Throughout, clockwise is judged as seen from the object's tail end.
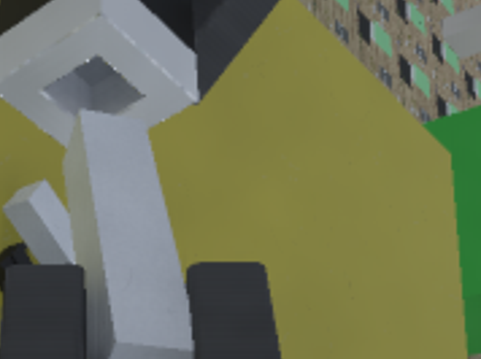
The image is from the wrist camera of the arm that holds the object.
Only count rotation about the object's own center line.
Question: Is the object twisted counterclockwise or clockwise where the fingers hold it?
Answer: clockwise
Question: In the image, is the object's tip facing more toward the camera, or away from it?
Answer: away
